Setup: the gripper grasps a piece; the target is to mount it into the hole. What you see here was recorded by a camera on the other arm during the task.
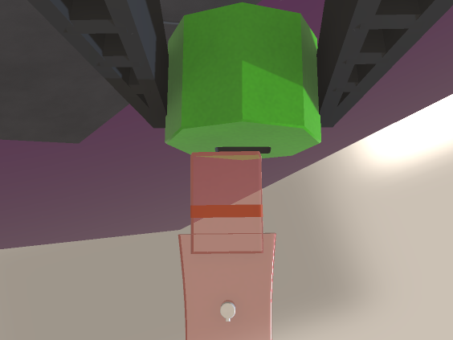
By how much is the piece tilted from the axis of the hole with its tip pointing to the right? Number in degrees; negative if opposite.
-1

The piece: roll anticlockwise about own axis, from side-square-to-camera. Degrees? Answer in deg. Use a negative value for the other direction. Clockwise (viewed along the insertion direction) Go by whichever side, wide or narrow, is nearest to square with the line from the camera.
2

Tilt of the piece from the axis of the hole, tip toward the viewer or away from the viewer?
toward

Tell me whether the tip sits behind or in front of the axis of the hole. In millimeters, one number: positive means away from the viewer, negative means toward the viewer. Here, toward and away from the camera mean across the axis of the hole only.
-30

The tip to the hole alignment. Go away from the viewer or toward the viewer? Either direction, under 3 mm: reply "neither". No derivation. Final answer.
away

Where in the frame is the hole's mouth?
(242,150)

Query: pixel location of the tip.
(225,153)

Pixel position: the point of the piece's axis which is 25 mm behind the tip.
(228,308)

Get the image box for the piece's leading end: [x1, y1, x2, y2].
[191, 150, 259, 156]

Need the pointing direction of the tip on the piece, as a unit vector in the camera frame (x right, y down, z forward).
[-0.01, -0.99, 0.14]

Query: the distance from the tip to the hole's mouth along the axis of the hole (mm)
8 mm

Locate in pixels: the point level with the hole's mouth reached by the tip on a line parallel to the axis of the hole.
(226,108)

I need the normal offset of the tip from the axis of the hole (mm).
30 mm
